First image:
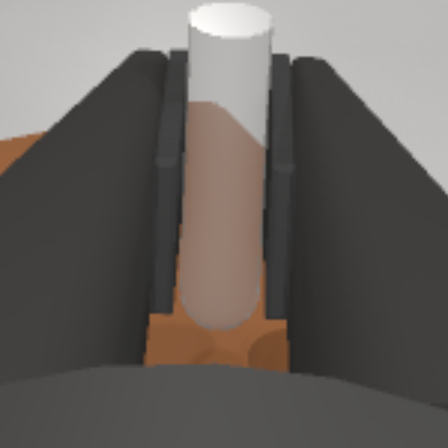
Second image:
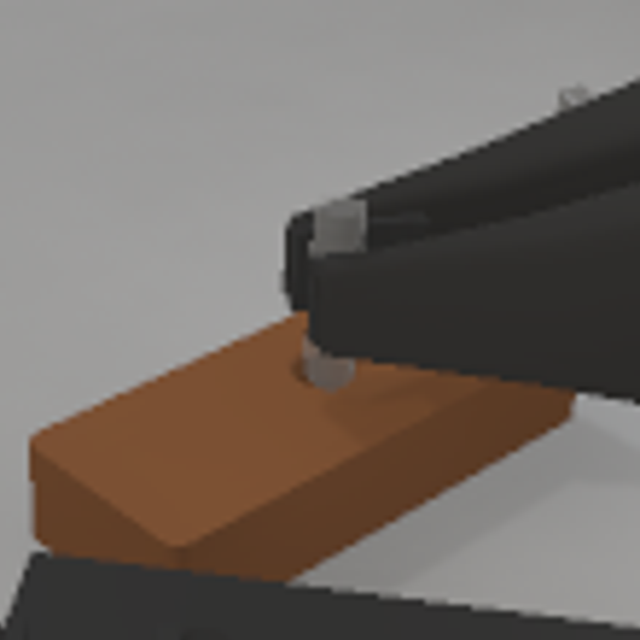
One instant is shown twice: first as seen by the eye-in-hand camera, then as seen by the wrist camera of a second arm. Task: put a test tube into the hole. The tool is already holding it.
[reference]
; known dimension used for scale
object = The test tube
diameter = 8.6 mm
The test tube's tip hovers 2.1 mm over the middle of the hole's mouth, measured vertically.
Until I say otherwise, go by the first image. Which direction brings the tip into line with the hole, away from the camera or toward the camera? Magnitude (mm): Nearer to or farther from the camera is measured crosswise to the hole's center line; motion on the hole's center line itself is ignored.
toward, 1.6 mm

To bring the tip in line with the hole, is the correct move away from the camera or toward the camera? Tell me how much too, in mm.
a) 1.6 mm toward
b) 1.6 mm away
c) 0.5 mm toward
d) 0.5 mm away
a
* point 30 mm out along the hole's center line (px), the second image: (332, 219)

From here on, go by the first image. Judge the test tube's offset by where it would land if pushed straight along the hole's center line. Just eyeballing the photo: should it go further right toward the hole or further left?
It should go further right.
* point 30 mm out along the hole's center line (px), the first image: (314, 96)
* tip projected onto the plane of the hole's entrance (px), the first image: (217, 338)
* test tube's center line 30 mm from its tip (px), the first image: (229, 65)
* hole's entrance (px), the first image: (300, 354)
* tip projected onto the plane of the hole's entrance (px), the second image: (328, 395)
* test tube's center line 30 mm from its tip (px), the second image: (339, 233)
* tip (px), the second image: (328, 385)
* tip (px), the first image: (218, 321)
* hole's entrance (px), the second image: (323, 368)

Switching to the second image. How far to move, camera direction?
9.0 mm away from the camera.

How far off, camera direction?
9.0 mm too close to the camera.
